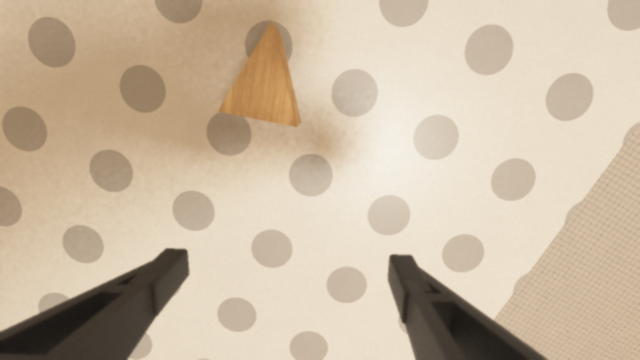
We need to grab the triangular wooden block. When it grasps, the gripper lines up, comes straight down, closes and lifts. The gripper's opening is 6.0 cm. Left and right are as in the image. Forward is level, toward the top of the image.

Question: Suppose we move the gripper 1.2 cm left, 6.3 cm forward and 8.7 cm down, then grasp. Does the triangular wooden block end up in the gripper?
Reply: Yes
